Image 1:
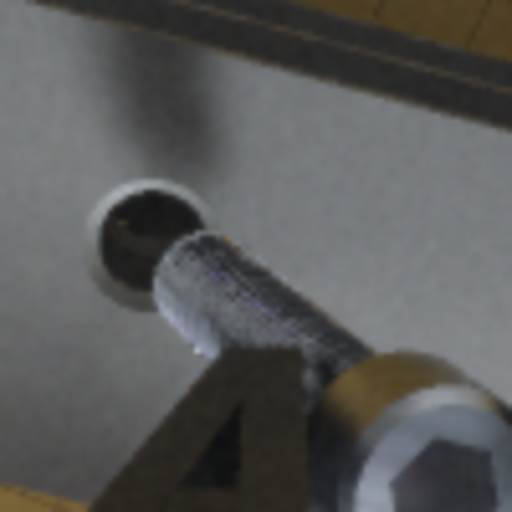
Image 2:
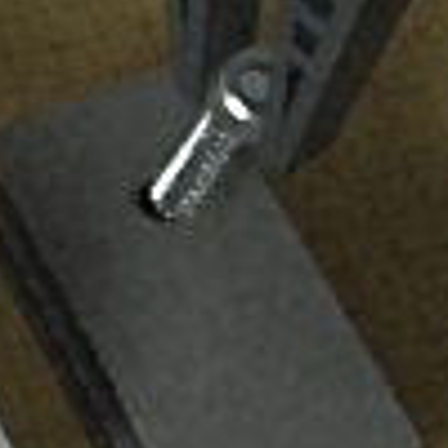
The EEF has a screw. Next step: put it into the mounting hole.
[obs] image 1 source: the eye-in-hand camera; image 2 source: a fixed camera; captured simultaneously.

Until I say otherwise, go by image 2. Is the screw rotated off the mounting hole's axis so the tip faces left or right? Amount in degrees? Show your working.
Tip at (176, 196)
30 mm back along its center line: (231, 123)
If it were straight, that would be at (185, 78)
The difference has a component of 48.5 px right
At about 6.83 px/mm, that's 48.5 / 6.83 = 7.1 mm
Its rear end leans asin(7.1 / 30) = 14° that way, so its tip points left
=> left, 14 degrees
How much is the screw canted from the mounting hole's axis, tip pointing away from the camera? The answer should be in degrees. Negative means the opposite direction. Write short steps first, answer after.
Tip at (176, 196)
30 mm back along its center line: (231, 123)
If it were straight, that would be at (185, 78)
The difference has a component of 34.9 px towards the camera
At about 5.38 px/mm, that's 34.9 / 5.38 = 6.5 mm
Its rear end leans asin(6.5 / 30) = 13° that way, so its tip points away from the camera
=> 13
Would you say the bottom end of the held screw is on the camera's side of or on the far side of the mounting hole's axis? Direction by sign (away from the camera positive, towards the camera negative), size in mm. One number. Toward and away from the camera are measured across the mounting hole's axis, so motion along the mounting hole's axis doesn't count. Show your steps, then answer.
Image 2: tip at (176, 196), mounting hole at (164, 195)
Image 1: tip at (203, 281), mounting hole at (152, 247)
Let g be the gap along the axis, d the offset away from image 2's camera, and s the offset to the right in image 2
s ≈ 1.9 mm
In image 2 it looks 0.0 mm out along the axis: 0.58 g + 0.81 d = 0.0
In image 1 it looks 1.9 mm out along the axis: 0.29 g - 0.55 d - 0.78 s = 1.9
Solving: g = 4.9 mm, d = -3.5 mm
=> -3.5
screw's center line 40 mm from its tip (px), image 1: (406, 461)
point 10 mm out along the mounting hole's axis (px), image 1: (146, 286)
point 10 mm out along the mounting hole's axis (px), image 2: (167, 158)
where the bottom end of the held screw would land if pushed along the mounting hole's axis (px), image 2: (175, 214)
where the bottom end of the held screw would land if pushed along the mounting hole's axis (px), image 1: (204, 261)
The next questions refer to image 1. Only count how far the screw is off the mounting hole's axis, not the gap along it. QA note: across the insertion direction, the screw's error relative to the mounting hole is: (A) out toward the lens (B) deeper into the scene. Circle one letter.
B
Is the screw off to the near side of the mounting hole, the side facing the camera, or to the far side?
far
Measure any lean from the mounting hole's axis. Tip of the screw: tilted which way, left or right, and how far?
18° to the left
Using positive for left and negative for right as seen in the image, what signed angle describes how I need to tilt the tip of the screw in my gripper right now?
-18°
